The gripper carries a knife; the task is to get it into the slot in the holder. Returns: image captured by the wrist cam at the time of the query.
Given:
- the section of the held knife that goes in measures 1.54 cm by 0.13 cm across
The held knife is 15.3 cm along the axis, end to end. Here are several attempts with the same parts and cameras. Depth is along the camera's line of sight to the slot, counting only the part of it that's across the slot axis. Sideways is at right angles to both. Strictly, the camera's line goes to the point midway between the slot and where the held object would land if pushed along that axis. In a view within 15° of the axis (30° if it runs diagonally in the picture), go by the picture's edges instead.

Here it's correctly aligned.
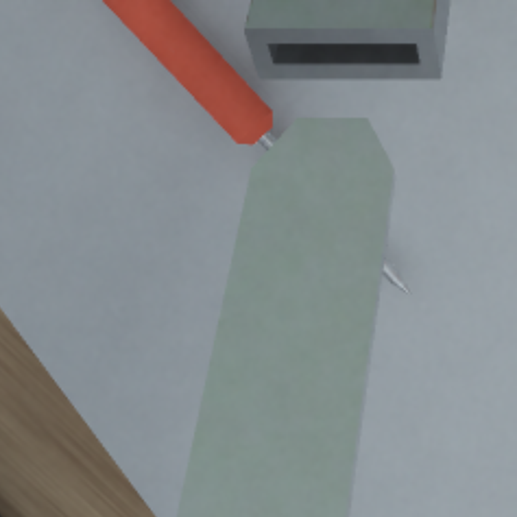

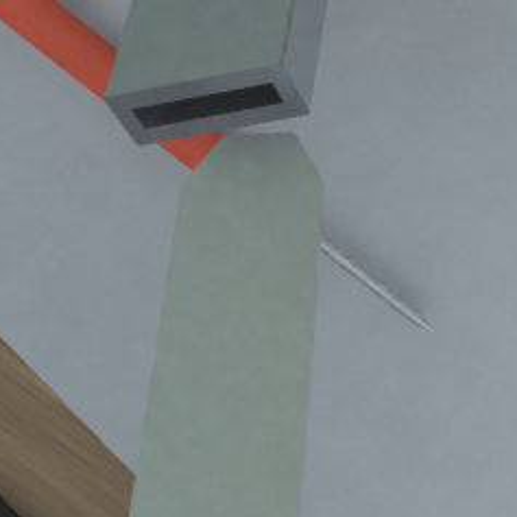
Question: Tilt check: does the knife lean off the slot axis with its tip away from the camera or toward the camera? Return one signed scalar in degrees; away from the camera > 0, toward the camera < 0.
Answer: 2

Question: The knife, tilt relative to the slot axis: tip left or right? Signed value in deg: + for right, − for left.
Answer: -3

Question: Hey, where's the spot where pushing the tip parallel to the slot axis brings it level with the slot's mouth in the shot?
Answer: (262,117)

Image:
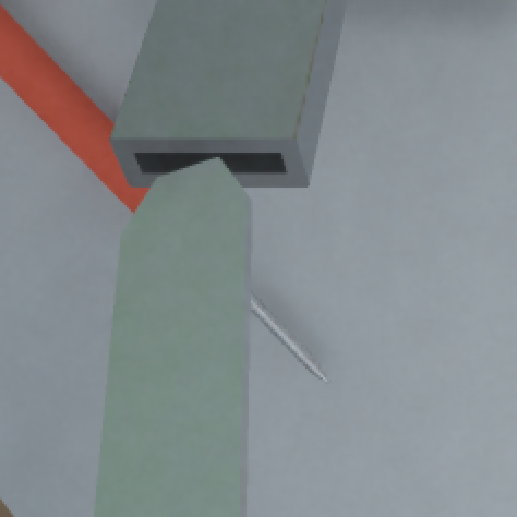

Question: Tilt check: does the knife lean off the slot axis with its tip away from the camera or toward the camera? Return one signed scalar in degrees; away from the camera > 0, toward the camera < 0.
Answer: 4

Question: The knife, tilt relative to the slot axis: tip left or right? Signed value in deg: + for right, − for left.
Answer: -8

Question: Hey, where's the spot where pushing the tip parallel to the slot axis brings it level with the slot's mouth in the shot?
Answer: (193,153)

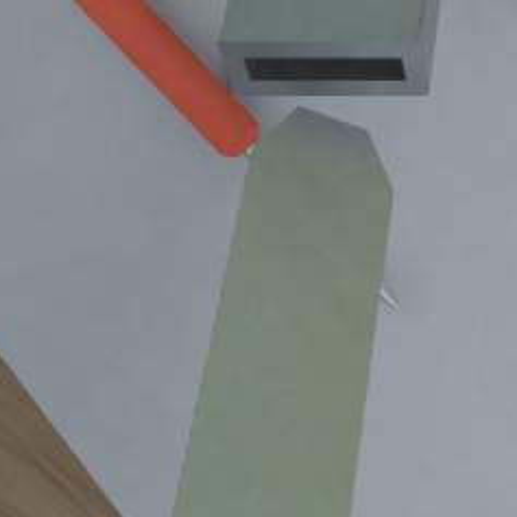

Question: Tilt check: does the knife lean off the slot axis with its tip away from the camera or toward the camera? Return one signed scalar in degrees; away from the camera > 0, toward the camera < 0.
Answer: 0

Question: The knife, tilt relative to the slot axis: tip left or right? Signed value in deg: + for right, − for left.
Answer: 0

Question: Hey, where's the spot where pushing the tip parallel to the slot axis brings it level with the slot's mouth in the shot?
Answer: (334,109)

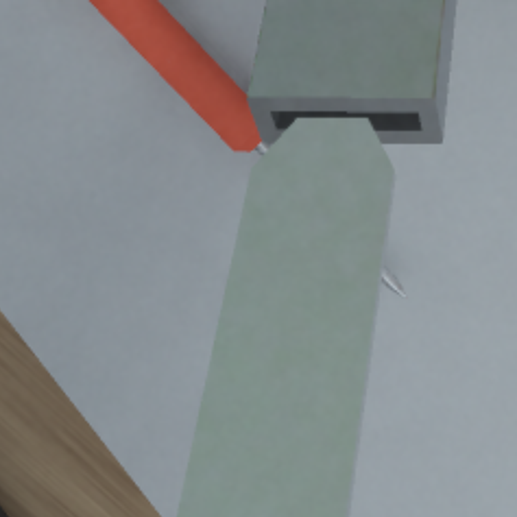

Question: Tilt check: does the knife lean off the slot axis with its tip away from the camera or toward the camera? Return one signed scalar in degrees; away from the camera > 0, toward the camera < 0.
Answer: 3

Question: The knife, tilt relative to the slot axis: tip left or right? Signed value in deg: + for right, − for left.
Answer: 1

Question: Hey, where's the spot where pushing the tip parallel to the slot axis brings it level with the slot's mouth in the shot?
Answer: (337,88)

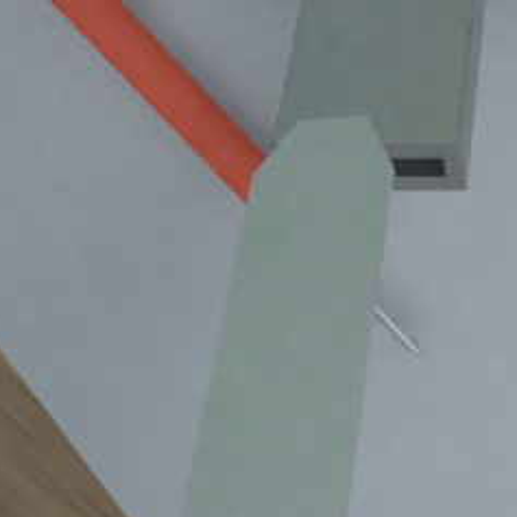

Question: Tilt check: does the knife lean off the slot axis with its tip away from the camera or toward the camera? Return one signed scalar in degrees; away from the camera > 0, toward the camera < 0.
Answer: 0

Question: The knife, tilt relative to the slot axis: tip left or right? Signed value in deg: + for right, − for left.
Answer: 0

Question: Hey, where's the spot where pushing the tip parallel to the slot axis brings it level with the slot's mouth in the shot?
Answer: (333,119)
